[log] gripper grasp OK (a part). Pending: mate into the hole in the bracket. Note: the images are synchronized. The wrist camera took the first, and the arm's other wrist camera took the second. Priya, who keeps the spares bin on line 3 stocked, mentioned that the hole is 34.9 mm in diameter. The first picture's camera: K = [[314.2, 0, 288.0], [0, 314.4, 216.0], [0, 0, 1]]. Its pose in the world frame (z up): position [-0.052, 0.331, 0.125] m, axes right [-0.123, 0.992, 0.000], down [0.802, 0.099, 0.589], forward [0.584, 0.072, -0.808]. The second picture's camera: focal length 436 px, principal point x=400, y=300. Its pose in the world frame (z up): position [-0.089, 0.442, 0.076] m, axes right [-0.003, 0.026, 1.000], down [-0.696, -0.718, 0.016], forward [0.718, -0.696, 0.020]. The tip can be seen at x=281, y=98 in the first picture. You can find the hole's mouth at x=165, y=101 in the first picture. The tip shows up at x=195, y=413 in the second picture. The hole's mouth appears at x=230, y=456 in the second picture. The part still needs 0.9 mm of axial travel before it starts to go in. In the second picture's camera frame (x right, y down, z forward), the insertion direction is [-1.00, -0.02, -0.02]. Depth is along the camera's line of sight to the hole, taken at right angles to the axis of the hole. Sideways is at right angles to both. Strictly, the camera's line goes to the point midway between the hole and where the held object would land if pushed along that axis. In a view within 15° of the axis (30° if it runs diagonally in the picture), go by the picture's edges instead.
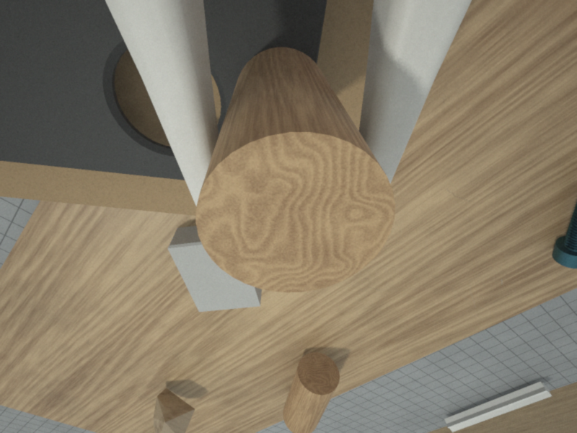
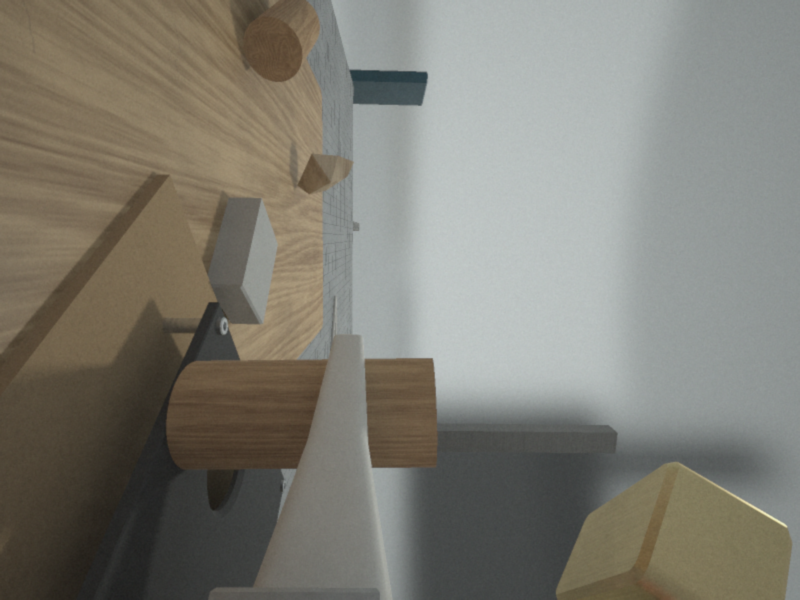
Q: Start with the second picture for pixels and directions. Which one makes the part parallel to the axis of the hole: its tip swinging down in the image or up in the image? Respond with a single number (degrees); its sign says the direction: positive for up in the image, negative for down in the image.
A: +1

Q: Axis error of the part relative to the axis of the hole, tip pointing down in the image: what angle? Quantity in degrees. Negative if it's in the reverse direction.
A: +1

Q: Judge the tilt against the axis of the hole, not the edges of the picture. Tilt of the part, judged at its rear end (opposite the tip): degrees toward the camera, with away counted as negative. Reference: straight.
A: 3°

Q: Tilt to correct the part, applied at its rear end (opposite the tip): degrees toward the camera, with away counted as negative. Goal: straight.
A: -3°

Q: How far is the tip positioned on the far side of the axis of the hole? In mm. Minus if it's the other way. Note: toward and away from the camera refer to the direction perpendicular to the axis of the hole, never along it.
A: -35.5

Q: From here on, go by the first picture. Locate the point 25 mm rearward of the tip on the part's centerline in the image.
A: x=284, y=126

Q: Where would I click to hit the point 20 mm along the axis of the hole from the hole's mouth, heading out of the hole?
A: x=142, y=122

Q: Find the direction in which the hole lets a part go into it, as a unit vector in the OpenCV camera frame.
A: [0.00, -0.59, 0.81]

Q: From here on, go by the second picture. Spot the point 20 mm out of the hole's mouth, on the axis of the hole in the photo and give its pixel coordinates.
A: x=287, y=456

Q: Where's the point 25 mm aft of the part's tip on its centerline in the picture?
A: x=284, y=412

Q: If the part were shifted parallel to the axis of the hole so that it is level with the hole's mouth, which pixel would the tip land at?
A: x=192, y=413

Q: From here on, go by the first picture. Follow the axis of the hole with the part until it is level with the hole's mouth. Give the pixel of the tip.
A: x=281, y=97
